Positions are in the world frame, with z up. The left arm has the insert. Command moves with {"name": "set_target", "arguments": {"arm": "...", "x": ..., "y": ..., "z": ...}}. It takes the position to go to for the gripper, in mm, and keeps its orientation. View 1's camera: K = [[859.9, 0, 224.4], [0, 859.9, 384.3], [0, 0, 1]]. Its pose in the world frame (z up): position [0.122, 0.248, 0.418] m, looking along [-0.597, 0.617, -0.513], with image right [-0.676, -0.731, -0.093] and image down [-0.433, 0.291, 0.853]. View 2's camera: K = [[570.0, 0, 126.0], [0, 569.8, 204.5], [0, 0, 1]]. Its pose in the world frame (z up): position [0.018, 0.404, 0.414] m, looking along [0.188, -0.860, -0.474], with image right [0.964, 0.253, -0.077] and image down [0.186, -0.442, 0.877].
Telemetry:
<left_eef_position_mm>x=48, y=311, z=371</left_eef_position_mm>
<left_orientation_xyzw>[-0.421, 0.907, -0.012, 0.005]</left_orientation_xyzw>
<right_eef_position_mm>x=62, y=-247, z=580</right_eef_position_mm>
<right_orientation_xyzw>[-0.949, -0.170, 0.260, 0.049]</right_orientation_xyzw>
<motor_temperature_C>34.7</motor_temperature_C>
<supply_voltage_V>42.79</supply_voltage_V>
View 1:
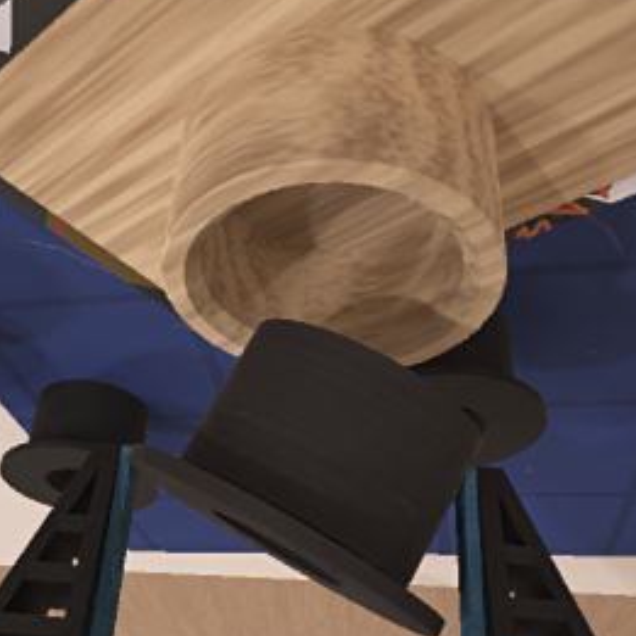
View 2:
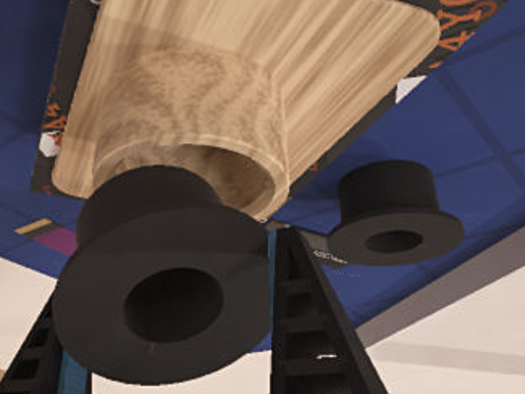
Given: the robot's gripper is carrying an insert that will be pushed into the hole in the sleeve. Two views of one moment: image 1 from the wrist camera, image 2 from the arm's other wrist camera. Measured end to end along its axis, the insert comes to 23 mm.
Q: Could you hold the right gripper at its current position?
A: {"name": "set_target", "arguments": {"arm": "right", "x": 62, "y": -247, "z": 580}}
